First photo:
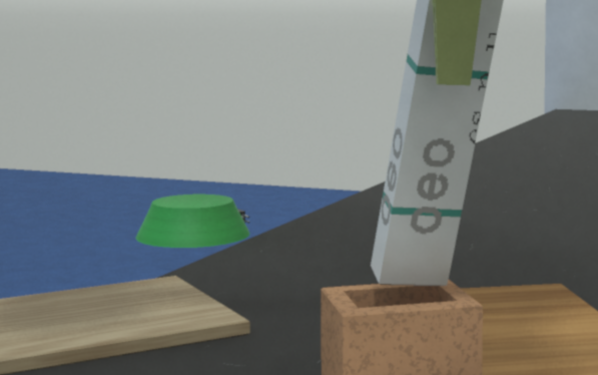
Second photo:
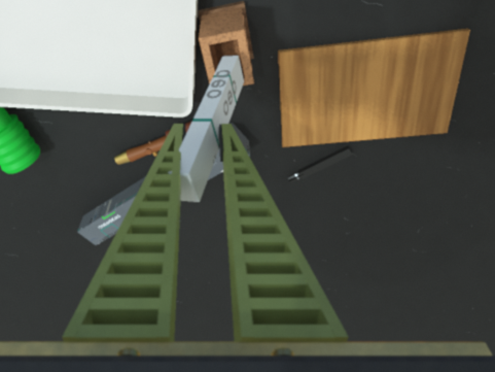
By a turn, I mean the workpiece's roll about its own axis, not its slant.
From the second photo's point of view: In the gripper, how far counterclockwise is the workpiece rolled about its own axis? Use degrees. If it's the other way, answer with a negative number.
15

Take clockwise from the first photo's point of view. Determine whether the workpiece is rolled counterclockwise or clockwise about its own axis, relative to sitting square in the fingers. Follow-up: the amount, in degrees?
Counterclockwise, 15°
